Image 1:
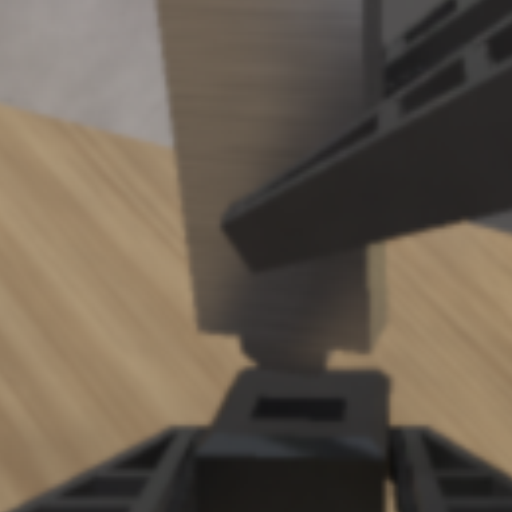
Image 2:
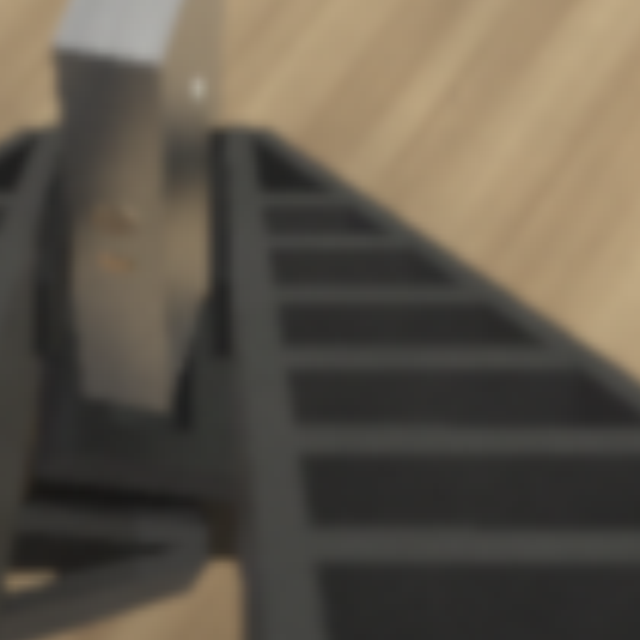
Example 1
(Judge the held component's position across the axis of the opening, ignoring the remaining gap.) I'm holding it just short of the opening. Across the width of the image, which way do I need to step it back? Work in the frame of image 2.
To the right.
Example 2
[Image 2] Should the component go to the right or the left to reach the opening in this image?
The right
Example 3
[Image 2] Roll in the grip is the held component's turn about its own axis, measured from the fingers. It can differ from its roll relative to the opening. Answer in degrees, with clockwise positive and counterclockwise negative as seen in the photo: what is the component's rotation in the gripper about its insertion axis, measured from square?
+13°
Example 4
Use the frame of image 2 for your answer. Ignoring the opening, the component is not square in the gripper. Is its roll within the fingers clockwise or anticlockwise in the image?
Clockwise
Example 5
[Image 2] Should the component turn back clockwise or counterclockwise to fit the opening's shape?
counterclockwise
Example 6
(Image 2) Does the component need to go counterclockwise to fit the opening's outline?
Yes
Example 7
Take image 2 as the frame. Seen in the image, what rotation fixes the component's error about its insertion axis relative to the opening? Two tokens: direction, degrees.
anticlockwise 13
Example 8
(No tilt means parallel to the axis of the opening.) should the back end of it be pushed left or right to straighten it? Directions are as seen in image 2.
right
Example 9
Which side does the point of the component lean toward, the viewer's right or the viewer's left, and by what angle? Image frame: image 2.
The viewer's right, 14°
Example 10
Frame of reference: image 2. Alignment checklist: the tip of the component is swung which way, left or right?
right
